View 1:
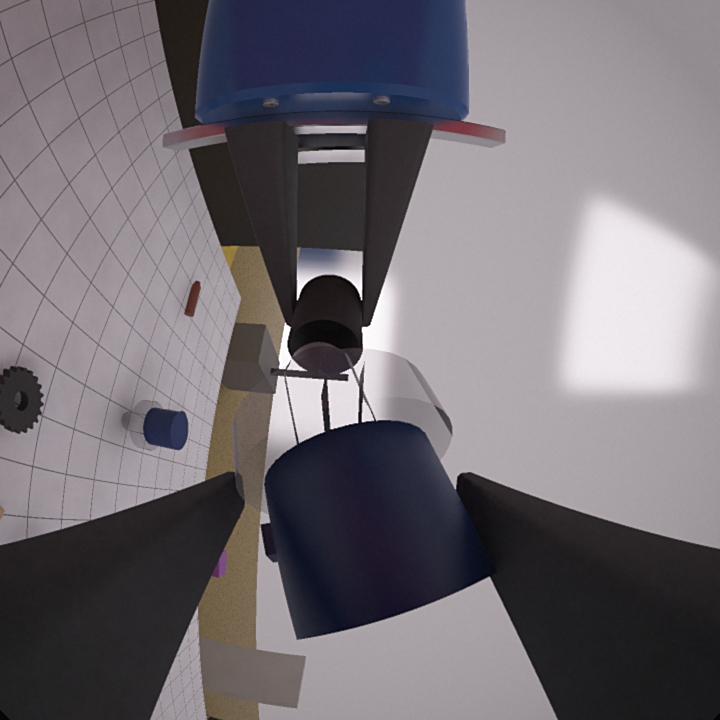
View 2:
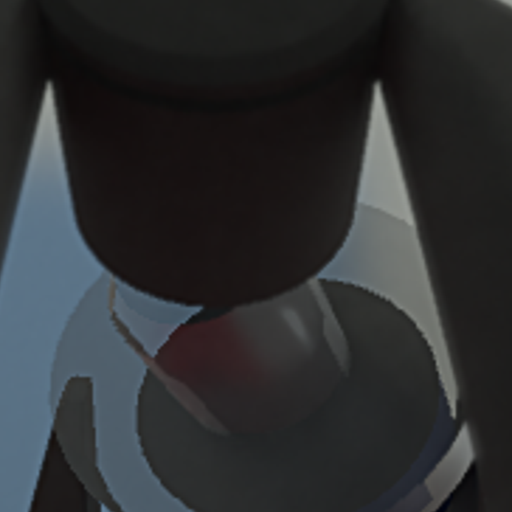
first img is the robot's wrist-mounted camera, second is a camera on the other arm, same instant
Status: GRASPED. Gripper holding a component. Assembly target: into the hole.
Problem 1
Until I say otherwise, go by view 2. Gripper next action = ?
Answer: Tilt the component's rear end 15.8° to the left, pivoting on its tip. Shift the component 2.4 mm to the right and 1.7 mm away from the viewer. Then guide it straight in.
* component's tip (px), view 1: [315, 362]
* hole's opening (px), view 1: [324, 348]
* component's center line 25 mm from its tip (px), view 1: [333, 423]
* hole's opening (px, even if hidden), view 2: [213, 194]
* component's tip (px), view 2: [191, 258]
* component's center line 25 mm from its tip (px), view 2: [253, 353]
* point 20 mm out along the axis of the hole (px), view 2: [214, 291]
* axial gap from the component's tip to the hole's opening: 9.5 mm
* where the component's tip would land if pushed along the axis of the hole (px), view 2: [189, 208]
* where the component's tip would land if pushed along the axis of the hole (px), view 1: [317, 344]
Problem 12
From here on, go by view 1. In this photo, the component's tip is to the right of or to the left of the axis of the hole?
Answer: left
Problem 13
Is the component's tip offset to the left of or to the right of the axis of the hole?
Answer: left
